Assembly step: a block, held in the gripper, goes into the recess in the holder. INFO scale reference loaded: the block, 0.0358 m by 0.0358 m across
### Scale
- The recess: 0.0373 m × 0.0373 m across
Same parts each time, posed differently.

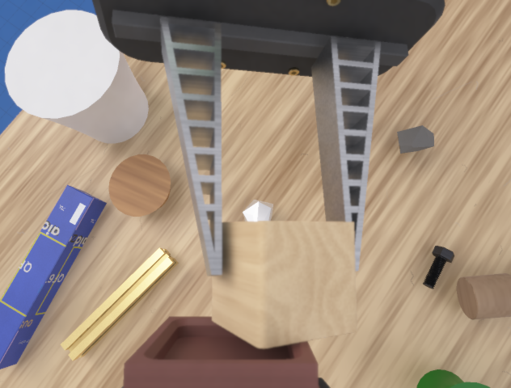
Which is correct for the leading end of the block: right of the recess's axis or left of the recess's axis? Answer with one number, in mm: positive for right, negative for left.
+17
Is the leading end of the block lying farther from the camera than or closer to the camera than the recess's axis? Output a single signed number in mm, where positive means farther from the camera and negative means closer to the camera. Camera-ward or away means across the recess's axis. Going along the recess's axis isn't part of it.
+10
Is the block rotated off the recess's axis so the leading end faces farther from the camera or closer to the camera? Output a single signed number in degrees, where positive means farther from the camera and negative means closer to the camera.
0
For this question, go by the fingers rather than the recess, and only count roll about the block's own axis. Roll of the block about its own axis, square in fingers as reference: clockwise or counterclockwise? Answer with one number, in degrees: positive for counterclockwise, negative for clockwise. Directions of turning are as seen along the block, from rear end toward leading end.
+16
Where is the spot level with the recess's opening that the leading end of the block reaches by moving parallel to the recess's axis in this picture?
(280, 326)
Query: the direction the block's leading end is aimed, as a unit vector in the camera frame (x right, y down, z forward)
[0.00, 0.99, -0.11]
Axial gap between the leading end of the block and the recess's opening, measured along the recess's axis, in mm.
0 mm

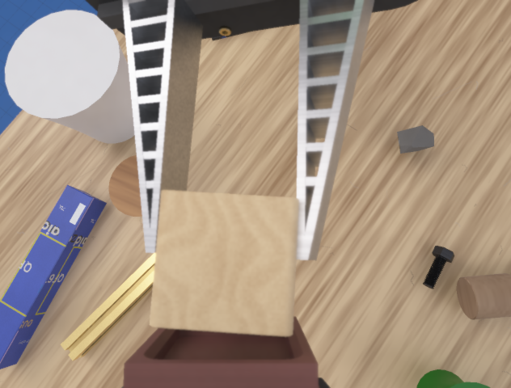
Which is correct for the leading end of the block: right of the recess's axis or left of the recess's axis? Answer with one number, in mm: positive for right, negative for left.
0
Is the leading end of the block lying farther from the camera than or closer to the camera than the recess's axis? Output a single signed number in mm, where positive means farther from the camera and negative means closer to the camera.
-5
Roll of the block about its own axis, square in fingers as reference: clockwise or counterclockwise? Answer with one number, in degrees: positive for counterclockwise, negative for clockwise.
+17
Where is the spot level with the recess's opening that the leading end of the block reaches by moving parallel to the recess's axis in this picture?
(226, 340)
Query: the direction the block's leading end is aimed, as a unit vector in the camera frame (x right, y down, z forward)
[-0.06, 0.99, -0.11]
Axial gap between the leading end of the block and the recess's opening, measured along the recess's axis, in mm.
7 mm

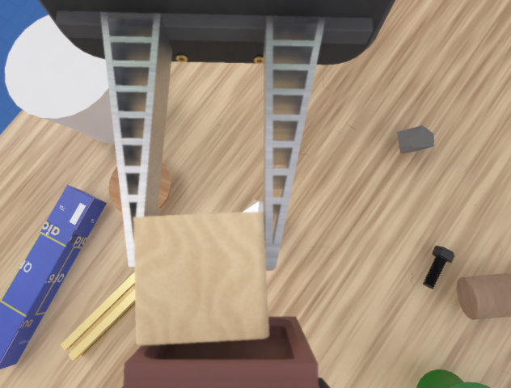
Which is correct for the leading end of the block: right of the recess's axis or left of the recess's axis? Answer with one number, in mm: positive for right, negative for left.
-6
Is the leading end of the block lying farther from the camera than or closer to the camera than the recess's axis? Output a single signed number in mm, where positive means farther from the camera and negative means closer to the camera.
+4
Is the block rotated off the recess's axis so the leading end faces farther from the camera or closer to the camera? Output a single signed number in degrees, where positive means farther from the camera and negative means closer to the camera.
+2
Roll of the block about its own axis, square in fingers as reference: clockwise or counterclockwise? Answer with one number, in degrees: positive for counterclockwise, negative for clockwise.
0
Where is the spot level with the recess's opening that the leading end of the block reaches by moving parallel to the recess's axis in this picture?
(209, 331)
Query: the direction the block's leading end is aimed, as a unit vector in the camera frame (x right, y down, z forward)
[0.05, 1.00, -0.08]
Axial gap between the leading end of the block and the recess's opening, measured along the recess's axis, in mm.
3 mm

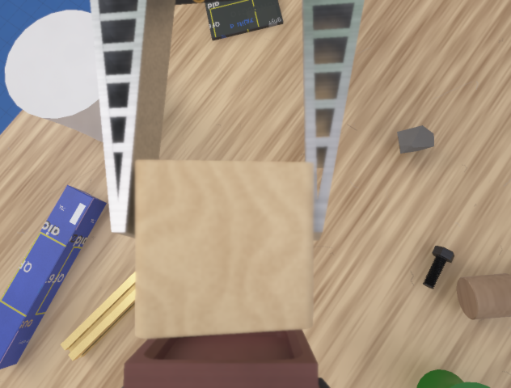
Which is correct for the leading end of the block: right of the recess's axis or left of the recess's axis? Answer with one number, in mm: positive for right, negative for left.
-2
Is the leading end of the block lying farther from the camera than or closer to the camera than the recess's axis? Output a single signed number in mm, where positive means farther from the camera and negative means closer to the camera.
-23
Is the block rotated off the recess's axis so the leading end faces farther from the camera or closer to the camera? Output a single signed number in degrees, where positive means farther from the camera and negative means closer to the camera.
+6
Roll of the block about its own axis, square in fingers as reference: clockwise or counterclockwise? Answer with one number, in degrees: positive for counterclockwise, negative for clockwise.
+16
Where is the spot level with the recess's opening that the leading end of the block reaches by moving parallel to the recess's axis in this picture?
(221, 363)
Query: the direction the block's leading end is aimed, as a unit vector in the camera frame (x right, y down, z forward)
[0.00, 1.00, 0.00]
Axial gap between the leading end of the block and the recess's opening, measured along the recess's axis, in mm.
14 mm

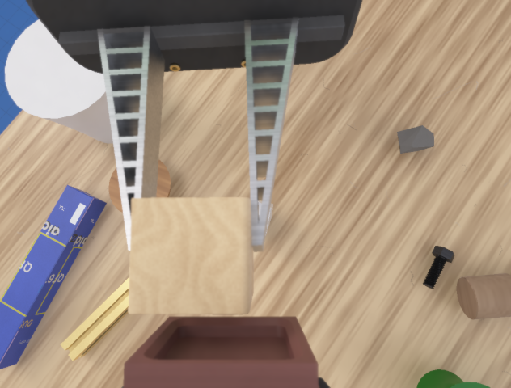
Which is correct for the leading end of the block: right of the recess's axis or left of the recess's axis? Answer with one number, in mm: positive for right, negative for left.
-9
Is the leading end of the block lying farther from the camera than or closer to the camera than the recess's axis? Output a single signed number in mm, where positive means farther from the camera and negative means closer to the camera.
+13
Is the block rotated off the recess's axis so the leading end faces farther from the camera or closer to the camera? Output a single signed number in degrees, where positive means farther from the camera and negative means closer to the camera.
0
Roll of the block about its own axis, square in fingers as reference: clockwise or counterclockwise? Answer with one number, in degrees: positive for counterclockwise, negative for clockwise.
0
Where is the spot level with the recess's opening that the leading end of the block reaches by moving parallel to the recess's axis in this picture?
(198, 324)
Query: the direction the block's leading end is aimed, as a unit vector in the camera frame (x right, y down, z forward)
[0.00, 0.99, -0.10]
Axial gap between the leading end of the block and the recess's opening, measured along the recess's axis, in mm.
8 mm
